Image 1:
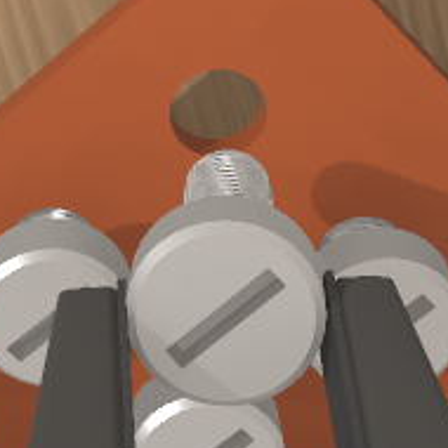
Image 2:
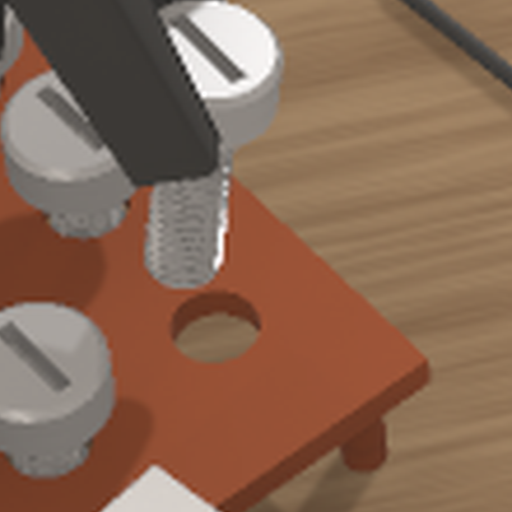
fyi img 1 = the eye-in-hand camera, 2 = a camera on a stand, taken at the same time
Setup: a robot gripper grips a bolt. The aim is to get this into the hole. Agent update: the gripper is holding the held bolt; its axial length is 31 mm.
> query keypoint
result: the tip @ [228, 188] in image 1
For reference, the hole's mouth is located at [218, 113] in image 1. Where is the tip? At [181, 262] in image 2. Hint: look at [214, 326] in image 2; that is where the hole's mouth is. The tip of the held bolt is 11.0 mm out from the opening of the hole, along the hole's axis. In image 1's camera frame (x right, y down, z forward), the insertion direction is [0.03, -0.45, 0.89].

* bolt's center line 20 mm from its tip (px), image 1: [226, 265]
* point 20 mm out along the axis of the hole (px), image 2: [198, 208]
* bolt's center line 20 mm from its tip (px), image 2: [198, 128]
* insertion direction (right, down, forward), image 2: [0.02, 0.59, 0.81]
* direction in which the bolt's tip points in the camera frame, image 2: [-0.14, 0.65, 0.75]
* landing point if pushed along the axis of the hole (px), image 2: [191, 327]
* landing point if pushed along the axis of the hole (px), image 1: [218, 136]

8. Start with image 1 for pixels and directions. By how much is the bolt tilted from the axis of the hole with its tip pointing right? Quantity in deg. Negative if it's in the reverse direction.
4

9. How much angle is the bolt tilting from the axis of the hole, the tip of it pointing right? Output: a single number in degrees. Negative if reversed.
4

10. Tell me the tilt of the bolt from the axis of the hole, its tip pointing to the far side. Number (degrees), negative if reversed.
10

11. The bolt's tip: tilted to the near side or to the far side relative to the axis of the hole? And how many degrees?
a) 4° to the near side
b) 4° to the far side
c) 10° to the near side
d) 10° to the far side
d

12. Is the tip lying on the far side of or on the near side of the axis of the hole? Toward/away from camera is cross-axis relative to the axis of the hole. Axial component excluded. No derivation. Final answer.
far side

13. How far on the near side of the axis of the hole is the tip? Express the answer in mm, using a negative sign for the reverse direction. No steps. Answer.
-2
